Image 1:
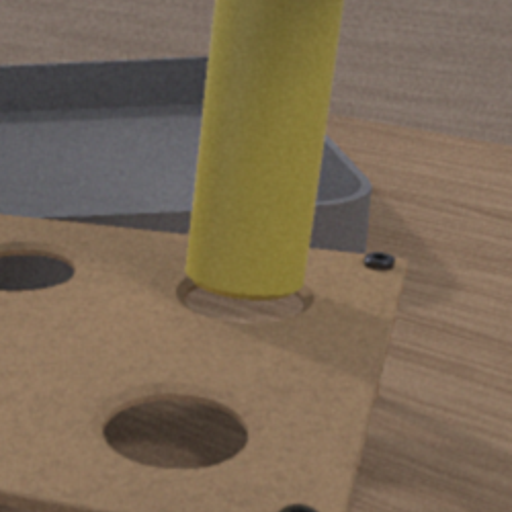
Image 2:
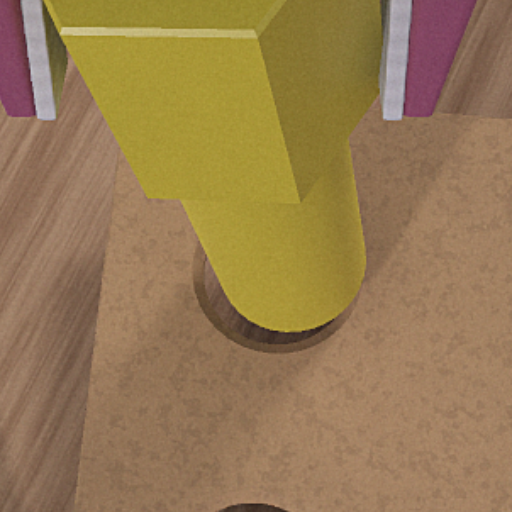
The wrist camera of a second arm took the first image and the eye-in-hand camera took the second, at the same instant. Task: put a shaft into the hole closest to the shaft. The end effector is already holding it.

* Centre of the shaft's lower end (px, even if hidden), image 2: (292,264)
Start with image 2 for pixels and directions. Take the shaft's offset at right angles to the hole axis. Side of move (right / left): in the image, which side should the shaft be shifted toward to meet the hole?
Left
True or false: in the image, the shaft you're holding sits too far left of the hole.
False
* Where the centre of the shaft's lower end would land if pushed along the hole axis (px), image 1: (242,298)
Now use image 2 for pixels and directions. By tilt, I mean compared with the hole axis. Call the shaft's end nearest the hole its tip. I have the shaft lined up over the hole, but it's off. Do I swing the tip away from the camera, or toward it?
Away from the camera.
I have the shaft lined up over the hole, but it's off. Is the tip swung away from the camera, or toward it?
Toward the camera.
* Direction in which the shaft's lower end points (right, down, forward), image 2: [0.12, 0.34, 0.93]
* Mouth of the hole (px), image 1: (244,293)
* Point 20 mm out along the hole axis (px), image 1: (248,199)
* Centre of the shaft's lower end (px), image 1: (243,284)
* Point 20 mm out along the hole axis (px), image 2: (278,232)
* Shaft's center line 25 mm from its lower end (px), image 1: (258,160)
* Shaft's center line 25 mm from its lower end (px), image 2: (274,204)
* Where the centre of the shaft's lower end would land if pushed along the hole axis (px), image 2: (292,269)
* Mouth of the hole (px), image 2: (277,269)
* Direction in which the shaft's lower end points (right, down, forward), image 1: [-0.06, 0.95, 0.31]
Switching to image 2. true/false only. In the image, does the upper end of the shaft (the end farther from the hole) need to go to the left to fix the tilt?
false
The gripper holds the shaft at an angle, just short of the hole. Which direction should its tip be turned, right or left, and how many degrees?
Left, 7.2 degrees
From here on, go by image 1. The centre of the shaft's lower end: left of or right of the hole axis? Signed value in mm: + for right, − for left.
0
